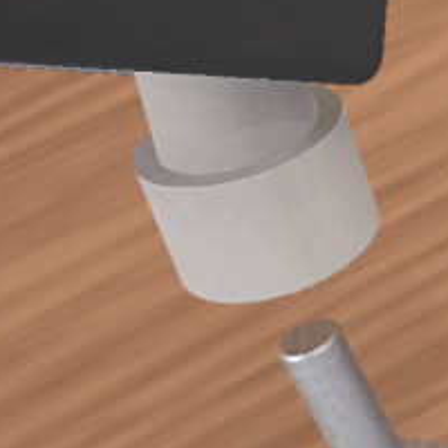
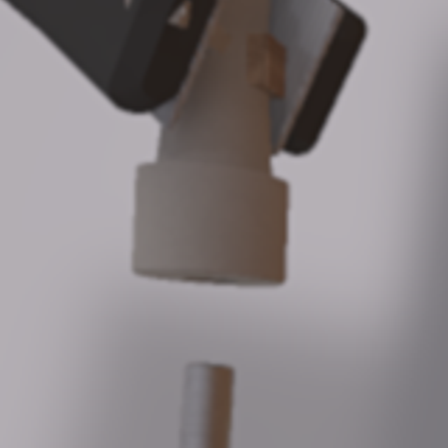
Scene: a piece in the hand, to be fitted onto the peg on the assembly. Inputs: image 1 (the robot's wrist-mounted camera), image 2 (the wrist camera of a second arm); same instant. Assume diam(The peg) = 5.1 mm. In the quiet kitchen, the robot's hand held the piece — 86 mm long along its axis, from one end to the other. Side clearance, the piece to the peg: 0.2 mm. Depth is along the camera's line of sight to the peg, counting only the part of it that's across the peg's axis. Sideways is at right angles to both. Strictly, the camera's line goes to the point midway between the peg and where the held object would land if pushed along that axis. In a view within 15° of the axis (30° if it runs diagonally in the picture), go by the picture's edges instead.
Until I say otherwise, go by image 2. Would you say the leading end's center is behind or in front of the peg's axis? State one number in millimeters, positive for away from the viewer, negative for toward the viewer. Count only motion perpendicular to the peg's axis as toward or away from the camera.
-2

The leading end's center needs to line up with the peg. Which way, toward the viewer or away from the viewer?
away

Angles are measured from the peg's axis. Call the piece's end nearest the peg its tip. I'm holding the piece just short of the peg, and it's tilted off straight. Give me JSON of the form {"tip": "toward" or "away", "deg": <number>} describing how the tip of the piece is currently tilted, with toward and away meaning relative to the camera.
{"tip": "away", "deg": 6}

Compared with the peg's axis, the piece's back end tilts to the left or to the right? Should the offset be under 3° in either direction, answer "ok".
ok

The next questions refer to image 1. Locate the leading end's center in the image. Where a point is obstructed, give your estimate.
(282, 246)

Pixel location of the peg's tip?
(307, 337)

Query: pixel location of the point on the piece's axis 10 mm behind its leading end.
(244, 143)

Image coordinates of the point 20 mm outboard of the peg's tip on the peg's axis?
(204, 147)

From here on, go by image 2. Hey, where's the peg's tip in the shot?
(210, 365)

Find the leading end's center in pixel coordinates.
(210, 279)

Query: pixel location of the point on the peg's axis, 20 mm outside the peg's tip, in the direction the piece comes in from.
(221, 185)

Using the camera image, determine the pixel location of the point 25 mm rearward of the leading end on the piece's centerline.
(220, 47)

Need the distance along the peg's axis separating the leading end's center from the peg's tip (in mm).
9 mm

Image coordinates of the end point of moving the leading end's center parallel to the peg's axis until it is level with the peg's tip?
(205, 363)

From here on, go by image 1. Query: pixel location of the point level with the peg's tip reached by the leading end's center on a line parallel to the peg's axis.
(326, 328)
